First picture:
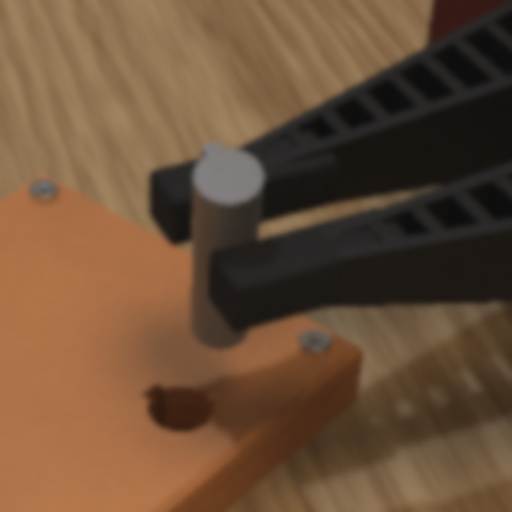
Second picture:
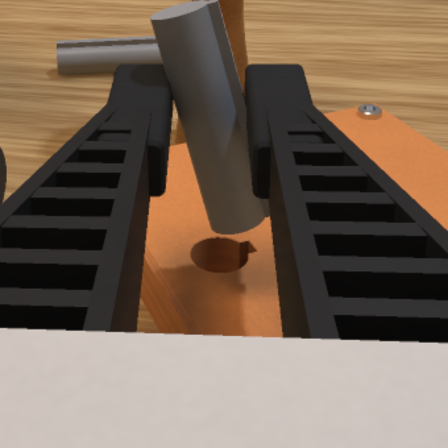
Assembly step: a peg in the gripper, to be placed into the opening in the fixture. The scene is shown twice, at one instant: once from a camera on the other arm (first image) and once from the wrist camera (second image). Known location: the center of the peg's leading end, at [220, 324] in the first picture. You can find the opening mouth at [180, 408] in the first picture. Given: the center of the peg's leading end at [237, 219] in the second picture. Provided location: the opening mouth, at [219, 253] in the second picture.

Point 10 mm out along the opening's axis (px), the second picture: [219, 203]
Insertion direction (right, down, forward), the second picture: [0.04, 0.93, 0.38]
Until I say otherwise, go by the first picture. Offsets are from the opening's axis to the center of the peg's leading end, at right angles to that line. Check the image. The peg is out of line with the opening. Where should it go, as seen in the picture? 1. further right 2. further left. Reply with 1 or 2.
2
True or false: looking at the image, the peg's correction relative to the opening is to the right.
False
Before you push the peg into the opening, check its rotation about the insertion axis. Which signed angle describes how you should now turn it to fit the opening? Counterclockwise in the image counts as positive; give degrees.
+25°
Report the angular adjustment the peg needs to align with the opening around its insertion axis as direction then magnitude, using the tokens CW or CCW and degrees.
CCW 25
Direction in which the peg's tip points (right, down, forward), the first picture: [0.04, 0.51, 0.86]
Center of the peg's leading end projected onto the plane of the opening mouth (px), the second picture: [236, 282]
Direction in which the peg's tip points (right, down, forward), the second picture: [0.28, 0.93, 0.22]
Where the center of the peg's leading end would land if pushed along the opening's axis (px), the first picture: [217, 383]
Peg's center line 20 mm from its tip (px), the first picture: [224, 243]
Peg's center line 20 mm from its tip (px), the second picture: [204, 100]
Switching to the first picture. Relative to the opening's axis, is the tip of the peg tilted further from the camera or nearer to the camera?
Further
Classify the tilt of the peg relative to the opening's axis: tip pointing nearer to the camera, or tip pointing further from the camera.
Further
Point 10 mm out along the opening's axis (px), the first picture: [181, 358]
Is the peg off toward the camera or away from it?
away
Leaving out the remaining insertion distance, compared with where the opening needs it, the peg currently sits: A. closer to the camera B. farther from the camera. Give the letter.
B
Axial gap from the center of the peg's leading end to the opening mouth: 11.8 mm
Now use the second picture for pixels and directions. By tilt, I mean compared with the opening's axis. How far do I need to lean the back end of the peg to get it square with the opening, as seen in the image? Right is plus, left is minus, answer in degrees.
15°
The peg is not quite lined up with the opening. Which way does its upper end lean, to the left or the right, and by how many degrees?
To the left, 15°
